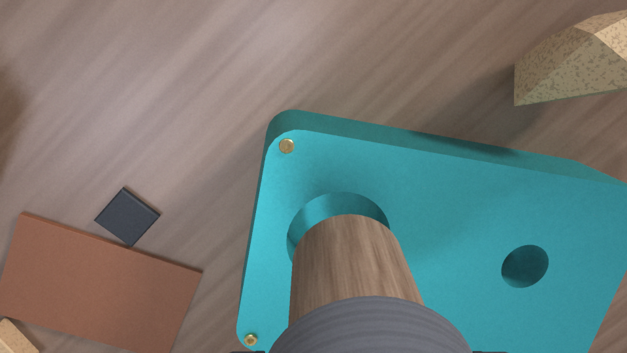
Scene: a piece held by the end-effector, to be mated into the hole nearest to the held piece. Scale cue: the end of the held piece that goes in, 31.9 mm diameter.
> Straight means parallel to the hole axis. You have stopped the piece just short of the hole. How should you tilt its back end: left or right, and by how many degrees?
Right, 4.5°
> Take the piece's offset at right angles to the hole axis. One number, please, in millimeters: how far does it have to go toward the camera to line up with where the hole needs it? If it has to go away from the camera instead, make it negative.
-0.7 mm
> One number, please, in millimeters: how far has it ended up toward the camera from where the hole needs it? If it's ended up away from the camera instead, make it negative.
+0.7 mm
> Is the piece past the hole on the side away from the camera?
No
